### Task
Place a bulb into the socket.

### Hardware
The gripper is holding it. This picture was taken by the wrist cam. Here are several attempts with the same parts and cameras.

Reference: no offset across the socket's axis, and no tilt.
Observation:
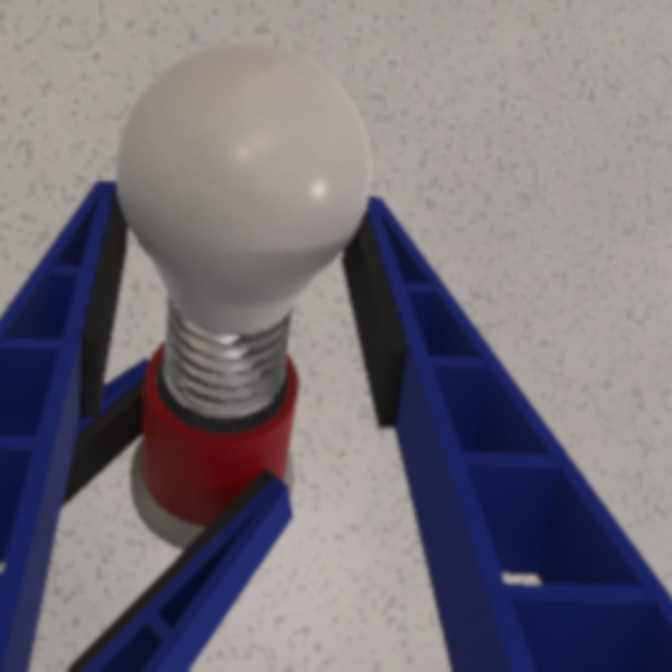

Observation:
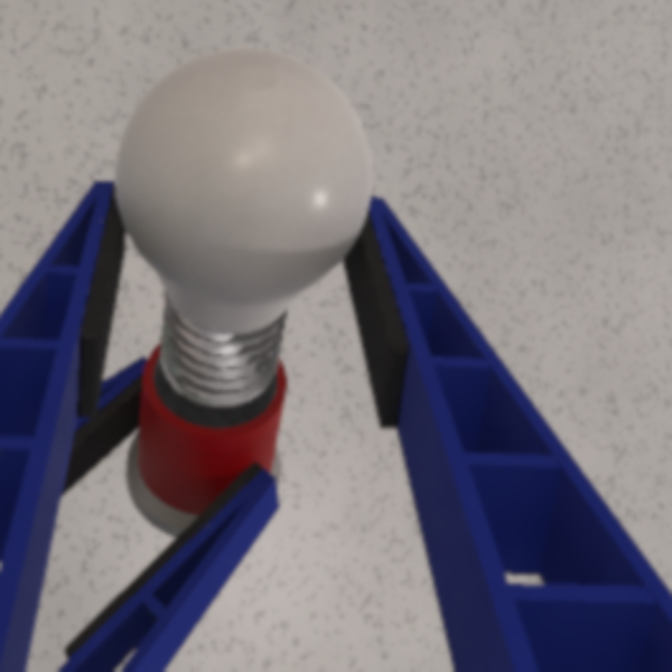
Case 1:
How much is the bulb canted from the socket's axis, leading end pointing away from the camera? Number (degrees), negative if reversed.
+6

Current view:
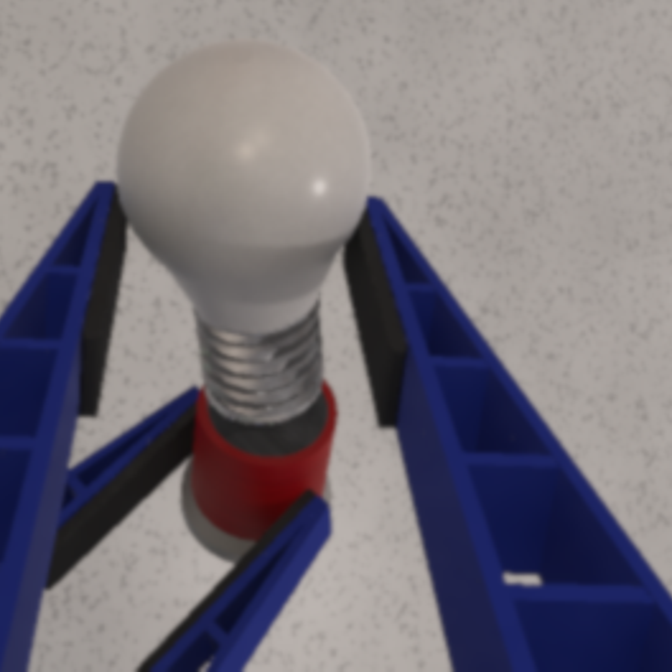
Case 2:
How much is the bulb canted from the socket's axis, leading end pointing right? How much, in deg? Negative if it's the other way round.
+9
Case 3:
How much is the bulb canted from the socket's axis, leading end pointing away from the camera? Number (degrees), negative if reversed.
-2

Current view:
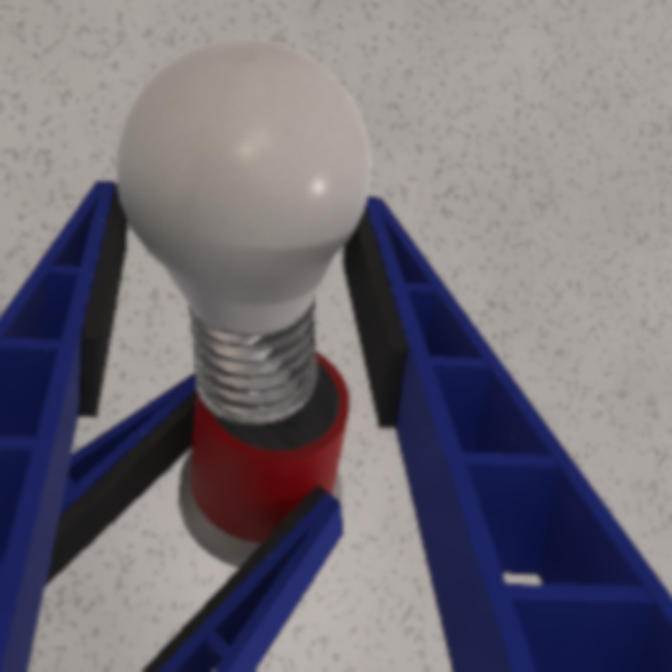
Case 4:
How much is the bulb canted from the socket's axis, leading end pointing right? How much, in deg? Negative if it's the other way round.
+8
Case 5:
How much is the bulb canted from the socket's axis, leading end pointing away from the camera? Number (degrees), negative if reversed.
-2
